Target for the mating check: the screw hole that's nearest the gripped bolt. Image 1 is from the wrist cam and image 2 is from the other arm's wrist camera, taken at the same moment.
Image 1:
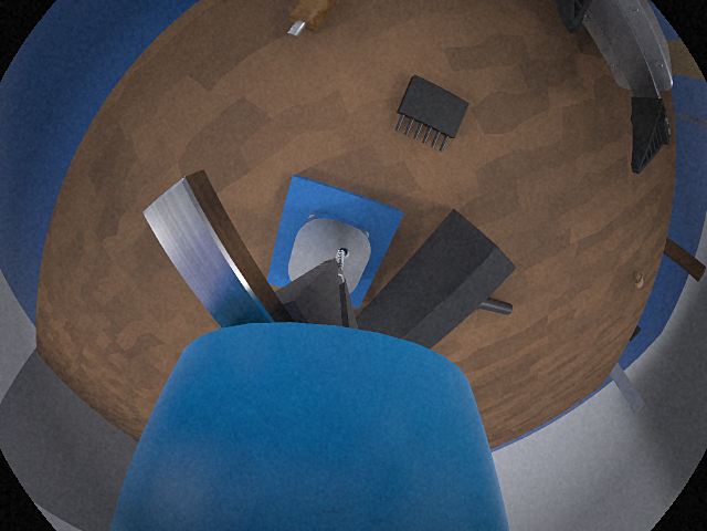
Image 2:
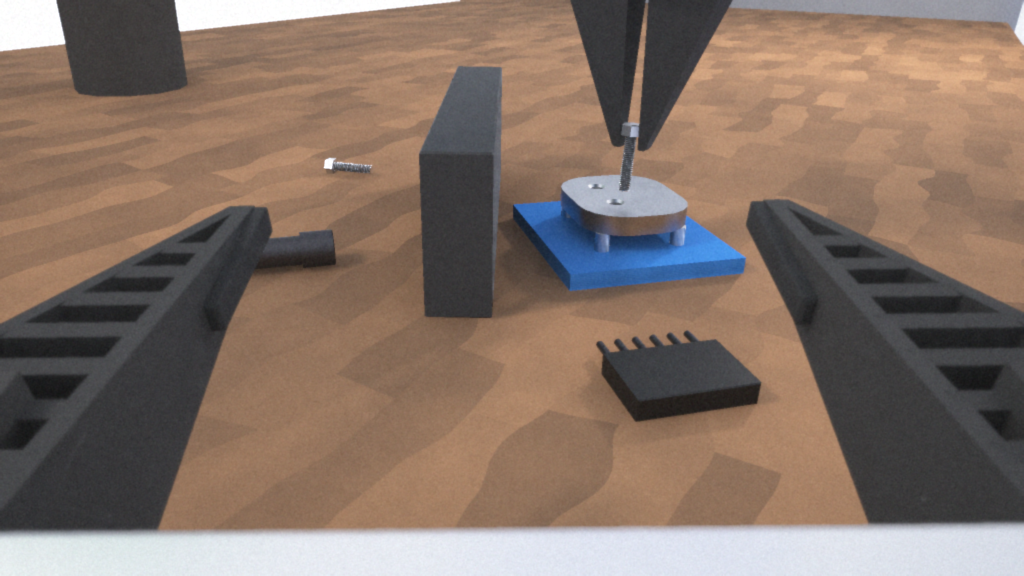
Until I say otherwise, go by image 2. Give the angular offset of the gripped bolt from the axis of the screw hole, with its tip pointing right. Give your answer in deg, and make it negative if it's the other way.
-3
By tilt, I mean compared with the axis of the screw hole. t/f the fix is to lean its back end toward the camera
true
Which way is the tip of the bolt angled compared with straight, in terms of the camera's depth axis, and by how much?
Toward the camera, 5°
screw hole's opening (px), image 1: [343, 253]
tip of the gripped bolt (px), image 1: [341, 253]
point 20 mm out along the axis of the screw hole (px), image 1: [343, 274]
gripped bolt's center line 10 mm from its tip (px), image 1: [338, 264]
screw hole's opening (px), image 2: [615, 202]
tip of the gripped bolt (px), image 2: [623, 190]
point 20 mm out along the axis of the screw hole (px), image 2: [620, 144]
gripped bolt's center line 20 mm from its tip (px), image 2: [631, 130]
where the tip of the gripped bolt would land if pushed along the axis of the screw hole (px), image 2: [622, 203]
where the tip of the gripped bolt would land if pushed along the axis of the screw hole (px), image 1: [341, 248]
